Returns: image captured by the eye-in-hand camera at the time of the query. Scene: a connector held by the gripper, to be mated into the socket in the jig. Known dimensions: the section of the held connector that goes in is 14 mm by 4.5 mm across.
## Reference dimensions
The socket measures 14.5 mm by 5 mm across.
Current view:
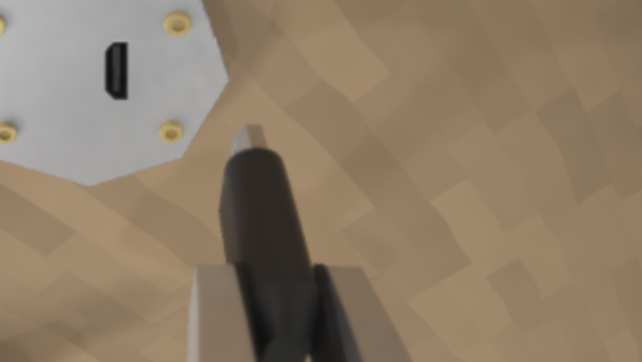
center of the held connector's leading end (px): [243, 156]
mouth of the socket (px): [116, 71]
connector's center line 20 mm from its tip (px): [260, 234]

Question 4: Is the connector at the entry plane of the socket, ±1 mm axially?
no
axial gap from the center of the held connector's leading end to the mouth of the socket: 31.8 mm
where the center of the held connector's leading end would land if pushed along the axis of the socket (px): [221, 66]

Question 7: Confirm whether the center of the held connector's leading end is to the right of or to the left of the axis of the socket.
right

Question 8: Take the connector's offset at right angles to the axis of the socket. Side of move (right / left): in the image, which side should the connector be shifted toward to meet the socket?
Left

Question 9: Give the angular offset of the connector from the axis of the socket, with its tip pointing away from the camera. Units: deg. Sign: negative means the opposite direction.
0
